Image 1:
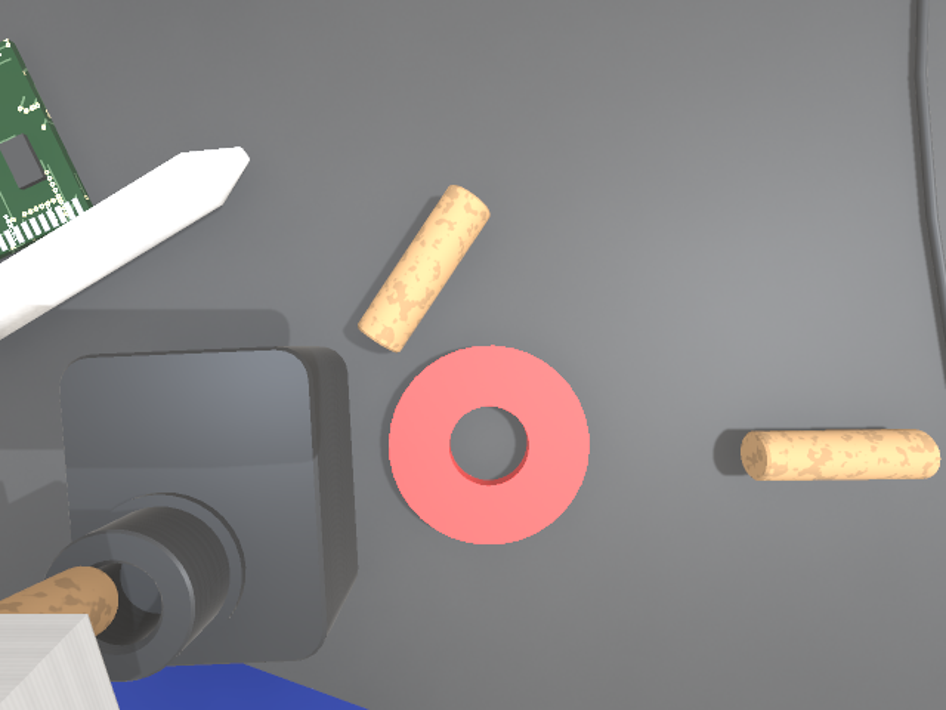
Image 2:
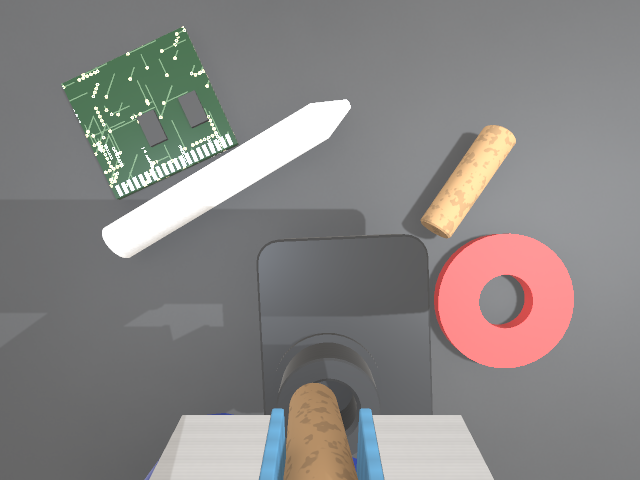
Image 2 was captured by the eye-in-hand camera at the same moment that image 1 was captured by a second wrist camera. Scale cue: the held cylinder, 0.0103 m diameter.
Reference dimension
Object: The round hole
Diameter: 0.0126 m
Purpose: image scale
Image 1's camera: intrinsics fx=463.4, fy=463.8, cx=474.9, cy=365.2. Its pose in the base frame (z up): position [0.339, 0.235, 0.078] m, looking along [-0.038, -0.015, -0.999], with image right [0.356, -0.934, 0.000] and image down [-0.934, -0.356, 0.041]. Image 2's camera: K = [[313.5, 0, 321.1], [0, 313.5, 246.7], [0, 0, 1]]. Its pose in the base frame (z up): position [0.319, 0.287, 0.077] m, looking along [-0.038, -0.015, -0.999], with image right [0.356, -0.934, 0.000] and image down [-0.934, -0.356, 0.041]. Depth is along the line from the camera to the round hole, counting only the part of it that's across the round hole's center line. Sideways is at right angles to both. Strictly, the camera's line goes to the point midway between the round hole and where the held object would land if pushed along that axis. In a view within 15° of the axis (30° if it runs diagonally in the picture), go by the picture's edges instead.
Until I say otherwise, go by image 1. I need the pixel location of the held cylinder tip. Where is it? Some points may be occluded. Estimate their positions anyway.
[83, 601]
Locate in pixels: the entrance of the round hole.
[115, 607]
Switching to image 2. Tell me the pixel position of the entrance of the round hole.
[328, 410]
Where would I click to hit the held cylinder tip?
[313, 406]
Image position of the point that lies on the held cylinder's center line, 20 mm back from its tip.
[318, 465]
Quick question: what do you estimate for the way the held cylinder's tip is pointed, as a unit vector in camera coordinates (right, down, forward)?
[-0.07, 0.06, 1.00]
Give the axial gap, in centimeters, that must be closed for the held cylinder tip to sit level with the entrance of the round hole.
0.16 cm
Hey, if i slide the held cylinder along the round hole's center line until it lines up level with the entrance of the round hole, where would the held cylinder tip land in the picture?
[313, 402]
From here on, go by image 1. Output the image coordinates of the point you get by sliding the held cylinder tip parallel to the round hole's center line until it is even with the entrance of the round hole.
[92, 595]
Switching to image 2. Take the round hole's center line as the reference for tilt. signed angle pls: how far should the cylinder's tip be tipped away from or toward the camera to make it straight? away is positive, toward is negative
-6°
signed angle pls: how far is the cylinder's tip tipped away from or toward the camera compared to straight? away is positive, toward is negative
+6°
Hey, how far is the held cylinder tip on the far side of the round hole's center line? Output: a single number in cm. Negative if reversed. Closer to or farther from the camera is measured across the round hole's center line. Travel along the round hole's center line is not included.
-0.19
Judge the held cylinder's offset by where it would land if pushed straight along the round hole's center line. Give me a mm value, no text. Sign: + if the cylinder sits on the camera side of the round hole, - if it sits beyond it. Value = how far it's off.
1.9
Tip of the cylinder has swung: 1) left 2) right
1
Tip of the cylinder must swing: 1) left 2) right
2
